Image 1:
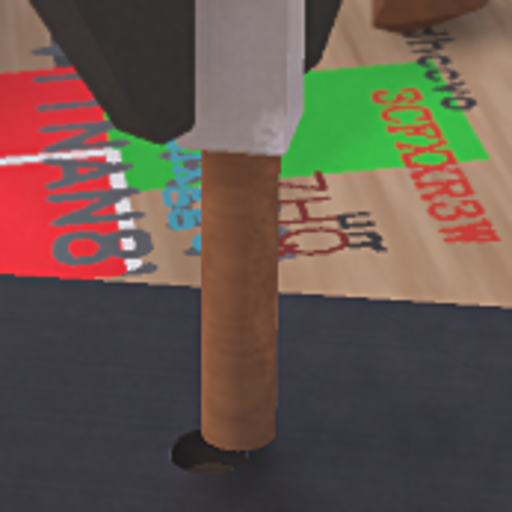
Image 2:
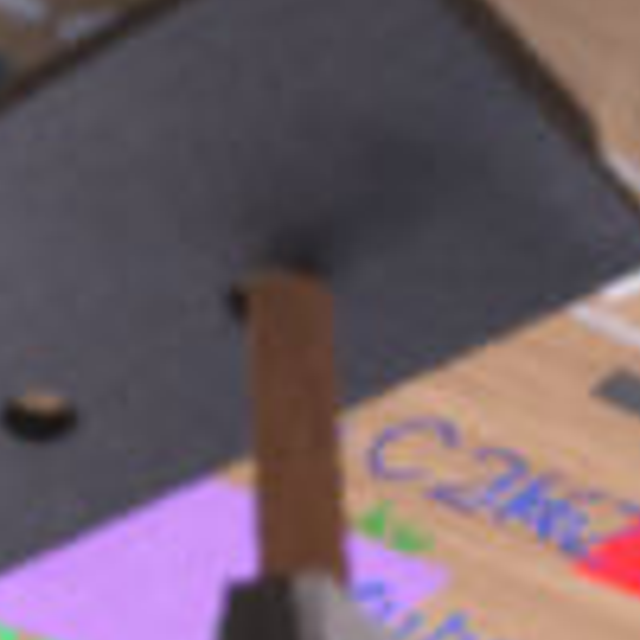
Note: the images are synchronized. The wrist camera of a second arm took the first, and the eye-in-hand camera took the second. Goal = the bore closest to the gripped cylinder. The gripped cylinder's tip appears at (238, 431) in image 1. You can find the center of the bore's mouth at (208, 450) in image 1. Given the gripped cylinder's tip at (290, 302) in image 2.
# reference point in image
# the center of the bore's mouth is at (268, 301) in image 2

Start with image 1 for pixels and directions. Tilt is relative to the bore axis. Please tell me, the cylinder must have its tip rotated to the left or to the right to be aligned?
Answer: To the right.
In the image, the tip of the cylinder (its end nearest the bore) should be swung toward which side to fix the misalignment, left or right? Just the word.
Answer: right
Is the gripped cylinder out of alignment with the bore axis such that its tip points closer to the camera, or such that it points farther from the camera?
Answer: Closer
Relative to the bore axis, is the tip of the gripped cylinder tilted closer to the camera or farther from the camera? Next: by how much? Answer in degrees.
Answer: Closer, 3°
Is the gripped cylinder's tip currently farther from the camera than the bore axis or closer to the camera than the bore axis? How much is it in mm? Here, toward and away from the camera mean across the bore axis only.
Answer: 0 mm
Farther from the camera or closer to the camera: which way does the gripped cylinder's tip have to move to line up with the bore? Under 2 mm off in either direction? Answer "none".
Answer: none
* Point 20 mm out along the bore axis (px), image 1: (200, 253)
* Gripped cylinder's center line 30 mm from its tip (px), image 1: (241, 114)
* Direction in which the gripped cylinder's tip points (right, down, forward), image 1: [0.01, 0.88, 0.47]
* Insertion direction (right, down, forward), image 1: [0.05, 0.86, 0.51]
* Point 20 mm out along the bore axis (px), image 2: (277, 519)
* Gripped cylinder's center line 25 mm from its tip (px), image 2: (303, 579)
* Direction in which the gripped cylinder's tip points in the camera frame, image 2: [0.01, -0.55, 0.83]
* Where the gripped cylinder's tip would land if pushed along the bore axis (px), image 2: (289, 284)
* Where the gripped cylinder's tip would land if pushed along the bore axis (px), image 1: (239, 449)
